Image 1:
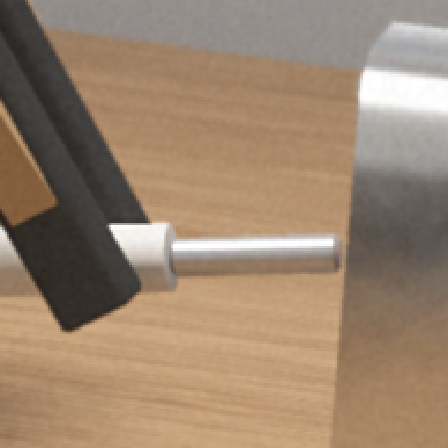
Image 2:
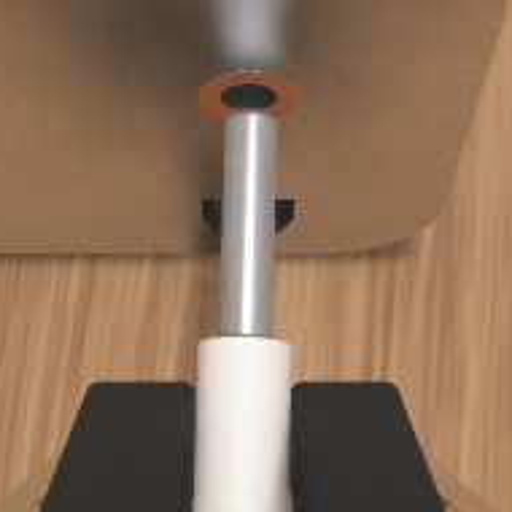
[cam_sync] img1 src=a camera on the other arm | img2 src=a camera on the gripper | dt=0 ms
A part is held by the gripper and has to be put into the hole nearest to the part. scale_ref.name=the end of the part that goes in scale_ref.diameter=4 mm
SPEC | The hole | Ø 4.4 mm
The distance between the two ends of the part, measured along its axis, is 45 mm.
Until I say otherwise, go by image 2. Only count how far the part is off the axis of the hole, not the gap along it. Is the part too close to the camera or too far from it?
Too close
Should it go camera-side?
No.
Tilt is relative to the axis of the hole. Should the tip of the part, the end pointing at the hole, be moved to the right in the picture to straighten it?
No
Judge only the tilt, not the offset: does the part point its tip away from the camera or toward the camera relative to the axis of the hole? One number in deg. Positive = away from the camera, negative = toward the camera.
-9
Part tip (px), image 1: (340, 254)
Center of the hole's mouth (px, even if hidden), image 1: (358, 261)
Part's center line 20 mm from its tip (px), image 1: (152, 259)
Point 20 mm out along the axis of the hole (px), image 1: (168, 239)
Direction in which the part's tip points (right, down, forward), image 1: [1.00, -0.02, -0.02]
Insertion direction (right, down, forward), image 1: [0.99, 0.11, 0.06]
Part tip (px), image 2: (251, 115)
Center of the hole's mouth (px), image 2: (248, 97)
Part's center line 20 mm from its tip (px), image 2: (244, 372)
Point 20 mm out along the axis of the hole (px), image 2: (249, 341)
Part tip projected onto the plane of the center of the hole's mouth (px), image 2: (251, 93)
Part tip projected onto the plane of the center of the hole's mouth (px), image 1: (358, 256)
